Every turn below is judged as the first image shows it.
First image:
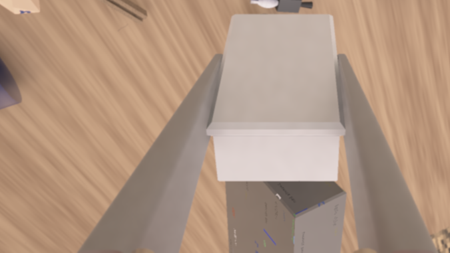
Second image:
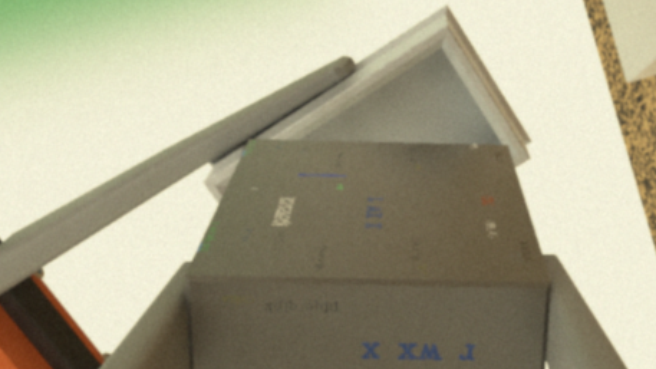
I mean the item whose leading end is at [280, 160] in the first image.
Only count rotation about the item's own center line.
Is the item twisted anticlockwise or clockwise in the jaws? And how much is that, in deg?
anticlockwise, 2 deg
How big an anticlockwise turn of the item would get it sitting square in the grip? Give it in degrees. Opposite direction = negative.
-2
